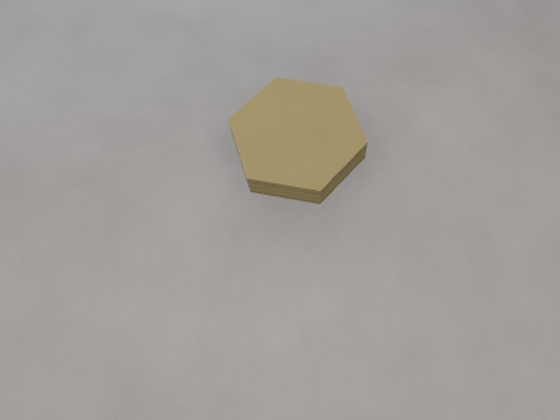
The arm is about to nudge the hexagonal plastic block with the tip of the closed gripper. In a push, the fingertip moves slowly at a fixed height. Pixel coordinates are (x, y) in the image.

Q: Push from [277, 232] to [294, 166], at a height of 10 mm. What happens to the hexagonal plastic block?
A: It slides along with almost no turn.
